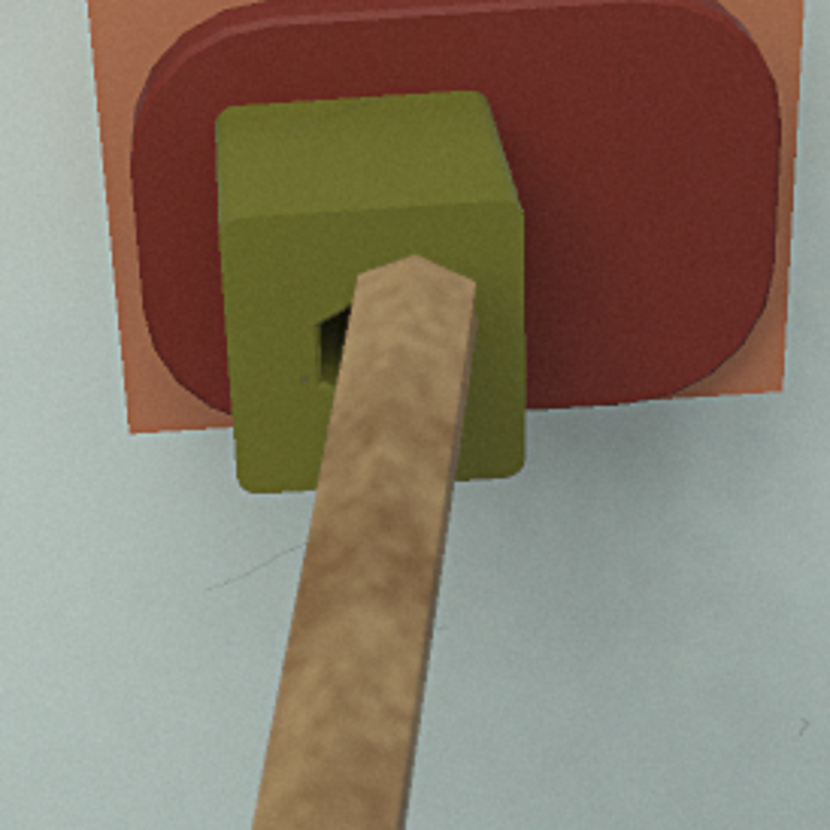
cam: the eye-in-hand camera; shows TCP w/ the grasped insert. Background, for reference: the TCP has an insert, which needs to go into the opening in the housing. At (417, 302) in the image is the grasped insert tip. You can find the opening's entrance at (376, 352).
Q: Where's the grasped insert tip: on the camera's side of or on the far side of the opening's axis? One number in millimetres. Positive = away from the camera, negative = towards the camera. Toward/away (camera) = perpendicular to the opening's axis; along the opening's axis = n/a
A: -8.3
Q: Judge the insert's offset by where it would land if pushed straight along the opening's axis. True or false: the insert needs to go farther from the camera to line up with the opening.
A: True
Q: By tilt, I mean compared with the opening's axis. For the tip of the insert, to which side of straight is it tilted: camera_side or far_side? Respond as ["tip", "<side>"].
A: ["tip", "camera_side"]
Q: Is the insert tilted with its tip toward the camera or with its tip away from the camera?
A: It's tilted 17° with its tip toward the camera.
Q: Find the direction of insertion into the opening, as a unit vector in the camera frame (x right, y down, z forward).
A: [-0.02, -0.47, 0.88]
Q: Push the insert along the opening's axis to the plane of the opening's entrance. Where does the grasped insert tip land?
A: (406, 244)
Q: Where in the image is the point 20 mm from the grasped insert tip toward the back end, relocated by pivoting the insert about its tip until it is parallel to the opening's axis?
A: (448, 453)
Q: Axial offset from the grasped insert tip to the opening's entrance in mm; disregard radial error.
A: 9.0 mm
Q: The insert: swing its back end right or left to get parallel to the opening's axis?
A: Right
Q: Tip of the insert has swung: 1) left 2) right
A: 2
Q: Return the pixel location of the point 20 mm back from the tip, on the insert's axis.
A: (379, 531)
